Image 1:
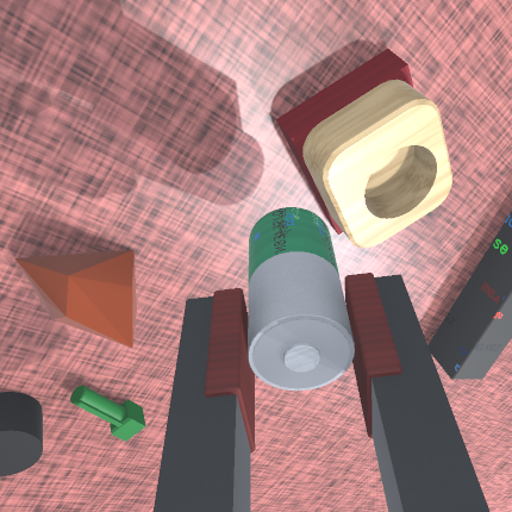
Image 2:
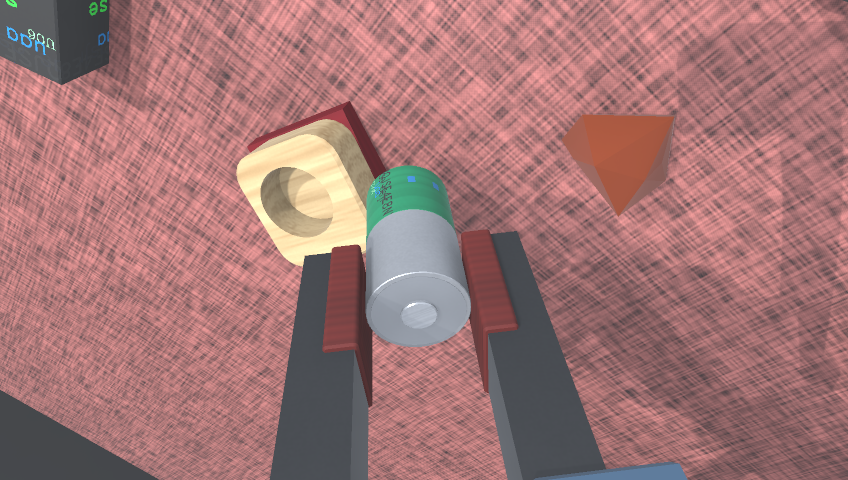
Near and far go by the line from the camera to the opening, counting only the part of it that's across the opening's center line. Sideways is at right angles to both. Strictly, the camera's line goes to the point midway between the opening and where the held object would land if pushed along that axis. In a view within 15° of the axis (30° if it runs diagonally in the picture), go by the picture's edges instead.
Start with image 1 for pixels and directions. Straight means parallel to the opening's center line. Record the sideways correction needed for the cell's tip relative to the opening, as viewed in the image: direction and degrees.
Left, 12.1°
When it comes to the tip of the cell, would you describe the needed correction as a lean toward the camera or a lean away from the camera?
Toward
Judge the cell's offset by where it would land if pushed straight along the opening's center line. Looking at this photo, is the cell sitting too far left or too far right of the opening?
It's sitting too far left.
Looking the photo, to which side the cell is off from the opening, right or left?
Left
